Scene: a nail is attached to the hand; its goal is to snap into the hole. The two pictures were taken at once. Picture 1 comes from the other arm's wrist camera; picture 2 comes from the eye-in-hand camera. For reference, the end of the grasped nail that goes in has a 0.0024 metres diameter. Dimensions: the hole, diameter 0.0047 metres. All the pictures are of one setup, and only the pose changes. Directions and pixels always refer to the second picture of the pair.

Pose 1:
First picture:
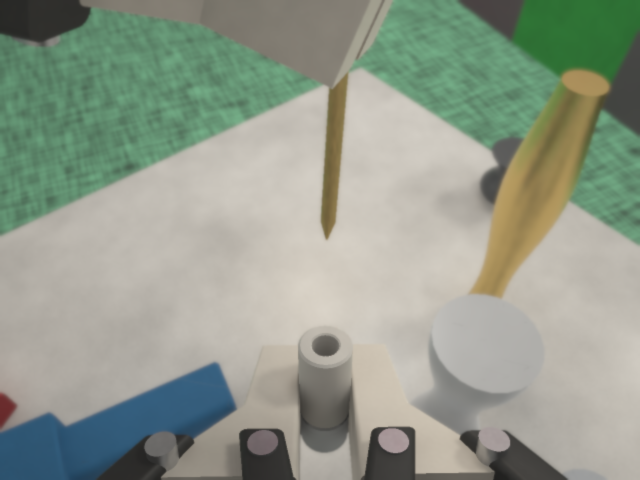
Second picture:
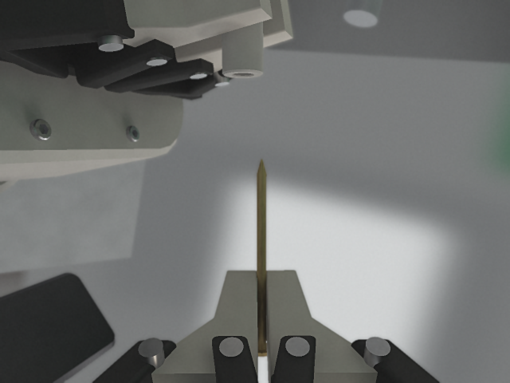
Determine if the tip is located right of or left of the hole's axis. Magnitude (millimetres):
Right, 4 mm
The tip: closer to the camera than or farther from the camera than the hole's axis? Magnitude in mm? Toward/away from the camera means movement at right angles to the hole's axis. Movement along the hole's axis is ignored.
Closer, 1 mm
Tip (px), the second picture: [261, 158]

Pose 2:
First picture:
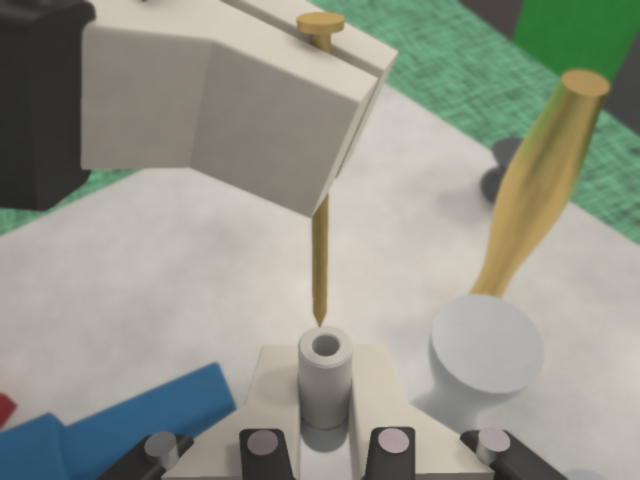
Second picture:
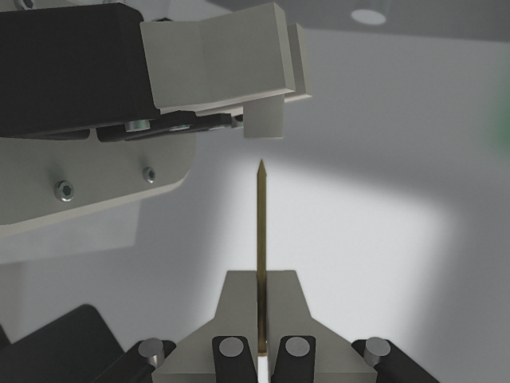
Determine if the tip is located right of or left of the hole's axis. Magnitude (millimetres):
0 mm
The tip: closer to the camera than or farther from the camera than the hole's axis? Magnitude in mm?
Closer, 1 mm
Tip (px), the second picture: [261, 158]

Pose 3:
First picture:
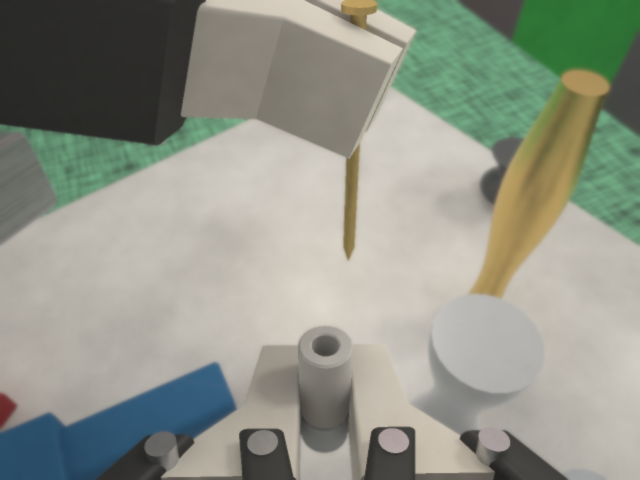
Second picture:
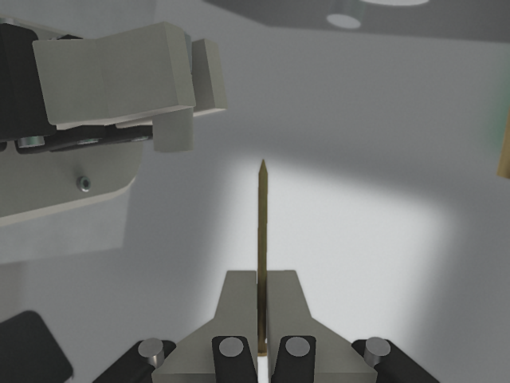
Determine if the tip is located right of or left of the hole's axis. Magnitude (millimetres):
Right, 21 mm
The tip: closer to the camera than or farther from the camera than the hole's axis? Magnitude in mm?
Closer, 4 mm
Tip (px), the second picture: [263, 158]

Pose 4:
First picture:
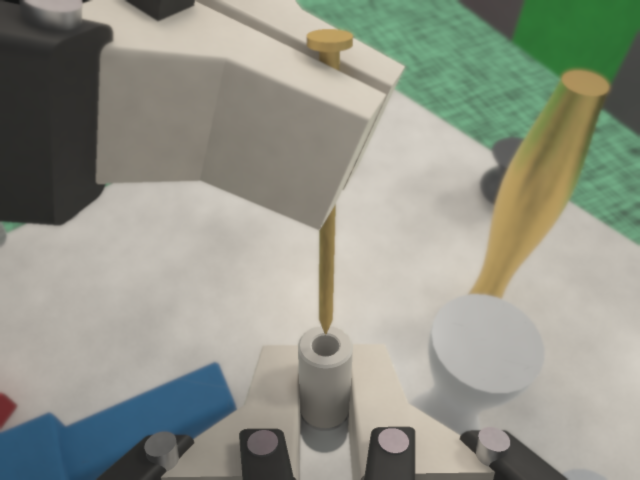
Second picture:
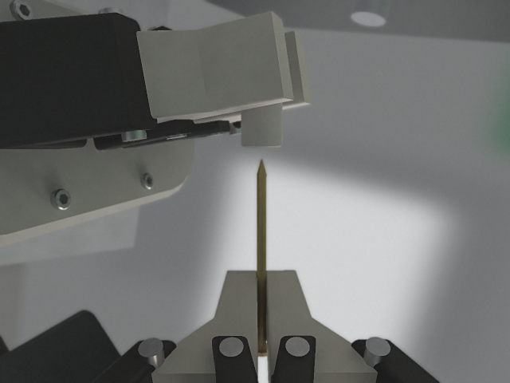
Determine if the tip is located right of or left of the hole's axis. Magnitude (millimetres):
0 mm
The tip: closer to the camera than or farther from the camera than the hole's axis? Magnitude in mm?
0 mm
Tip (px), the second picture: [261, 158]

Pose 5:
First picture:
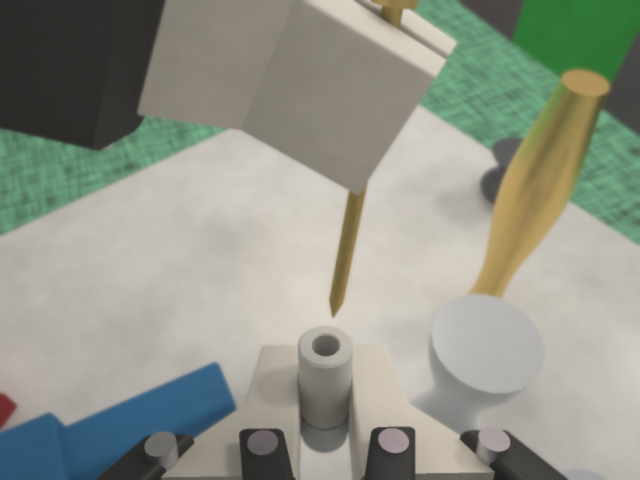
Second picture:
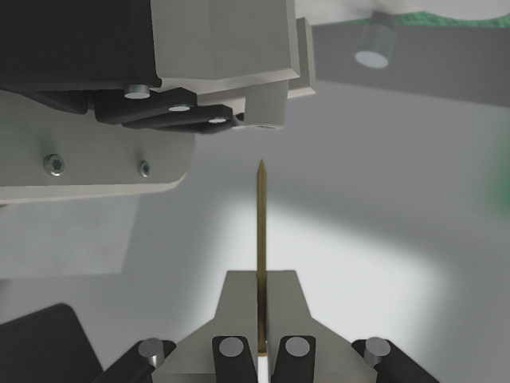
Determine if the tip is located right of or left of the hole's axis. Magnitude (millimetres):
0 mm
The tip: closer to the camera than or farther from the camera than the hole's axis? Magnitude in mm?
Farther, 1 mm
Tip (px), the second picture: [261, 158]

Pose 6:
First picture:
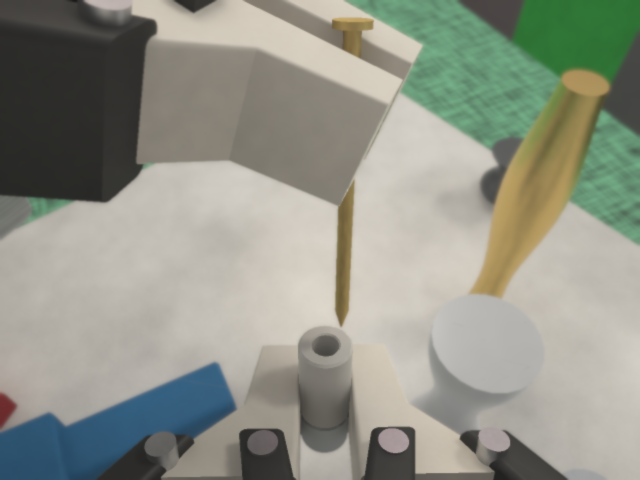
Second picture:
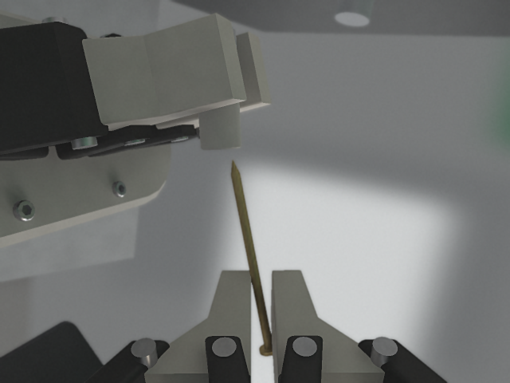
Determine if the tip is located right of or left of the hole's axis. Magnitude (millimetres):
Right, 2 mm
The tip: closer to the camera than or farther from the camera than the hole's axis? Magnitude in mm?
Farther, 2 mm
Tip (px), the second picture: [232, 159]
